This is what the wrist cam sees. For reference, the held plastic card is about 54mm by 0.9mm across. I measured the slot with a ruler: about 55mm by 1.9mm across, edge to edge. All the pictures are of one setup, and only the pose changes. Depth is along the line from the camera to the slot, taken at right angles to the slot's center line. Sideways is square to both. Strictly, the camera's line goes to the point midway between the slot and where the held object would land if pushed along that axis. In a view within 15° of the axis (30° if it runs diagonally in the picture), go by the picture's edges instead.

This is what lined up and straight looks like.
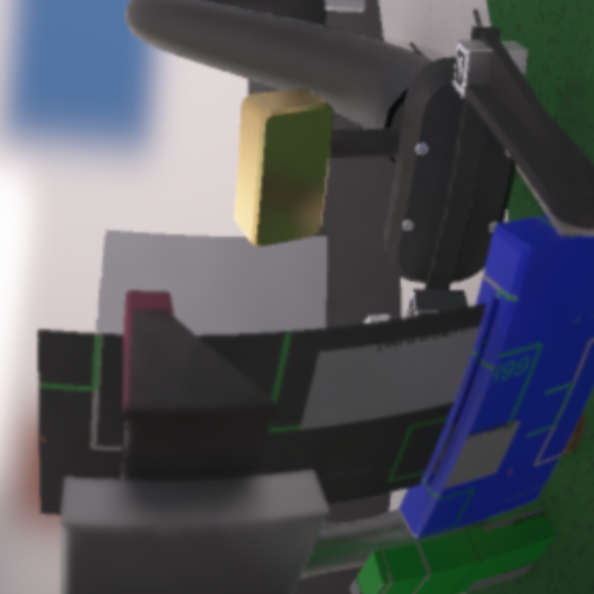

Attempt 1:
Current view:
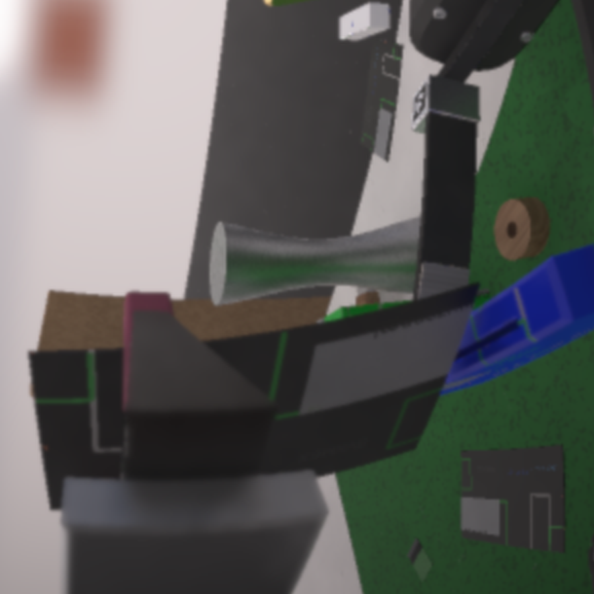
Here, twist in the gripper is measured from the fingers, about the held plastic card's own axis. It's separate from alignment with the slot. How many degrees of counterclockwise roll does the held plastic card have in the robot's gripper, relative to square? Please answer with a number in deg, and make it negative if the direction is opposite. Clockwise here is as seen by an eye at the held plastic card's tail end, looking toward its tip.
-7

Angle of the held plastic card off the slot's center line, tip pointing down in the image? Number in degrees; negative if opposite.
-4

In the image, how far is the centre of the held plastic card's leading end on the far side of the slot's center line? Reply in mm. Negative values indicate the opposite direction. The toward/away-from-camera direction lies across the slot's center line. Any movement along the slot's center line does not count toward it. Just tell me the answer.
0

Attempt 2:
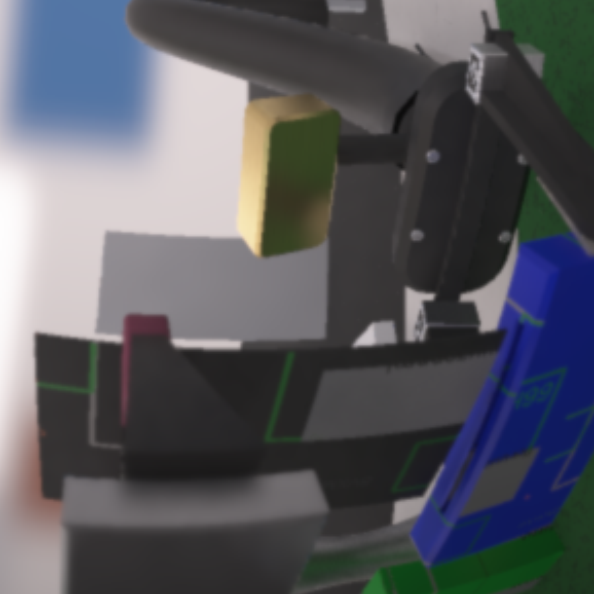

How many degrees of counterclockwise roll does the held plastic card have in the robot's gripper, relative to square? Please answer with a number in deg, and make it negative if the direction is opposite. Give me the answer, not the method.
-6

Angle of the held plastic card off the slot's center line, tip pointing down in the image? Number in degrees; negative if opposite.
4

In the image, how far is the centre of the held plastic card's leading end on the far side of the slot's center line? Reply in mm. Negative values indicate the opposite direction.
2

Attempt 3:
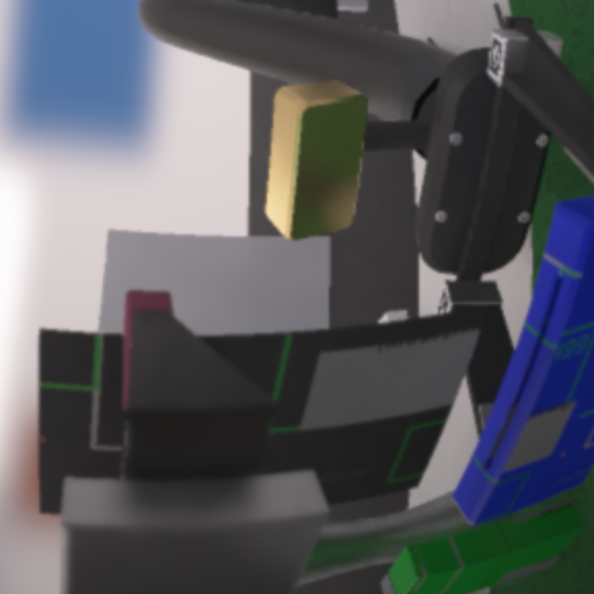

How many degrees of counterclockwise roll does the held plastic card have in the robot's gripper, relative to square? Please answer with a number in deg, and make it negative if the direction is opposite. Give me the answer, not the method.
0

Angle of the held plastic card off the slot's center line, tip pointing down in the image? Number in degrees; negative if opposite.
0

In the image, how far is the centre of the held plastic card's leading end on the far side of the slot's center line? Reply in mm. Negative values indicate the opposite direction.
6

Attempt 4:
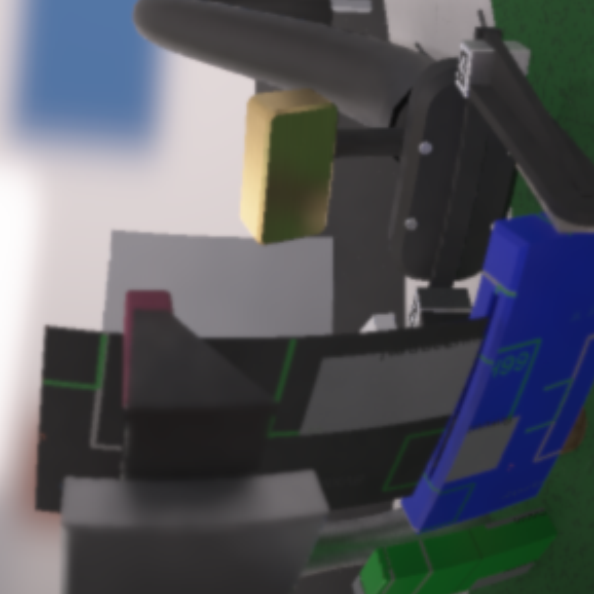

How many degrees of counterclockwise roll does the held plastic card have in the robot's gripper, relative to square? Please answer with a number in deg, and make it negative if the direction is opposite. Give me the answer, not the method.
0

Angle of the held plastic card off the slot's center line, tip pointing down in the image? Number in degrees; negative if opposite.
2

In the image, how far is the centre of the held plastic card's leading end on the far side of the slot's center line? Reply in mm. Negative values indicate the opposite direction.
0

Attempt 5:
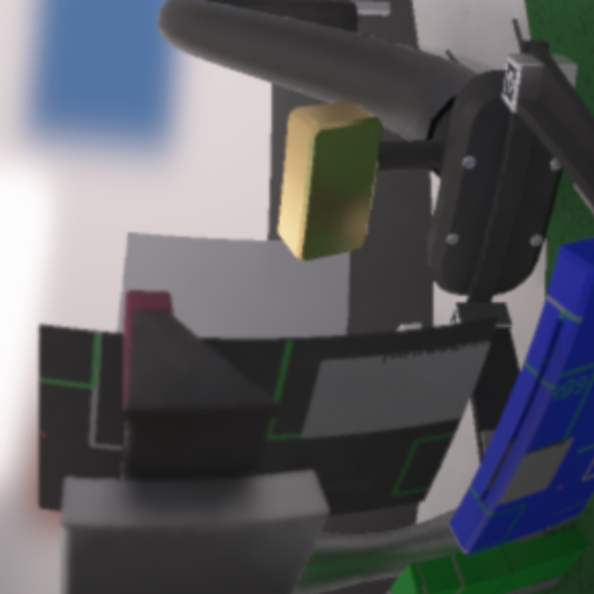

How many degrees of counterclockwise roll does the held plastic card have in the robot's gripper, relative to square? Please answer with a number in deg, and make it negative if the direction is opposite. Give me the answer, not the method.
0

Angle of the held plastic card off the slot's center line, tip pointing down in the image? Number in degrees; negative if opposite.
2
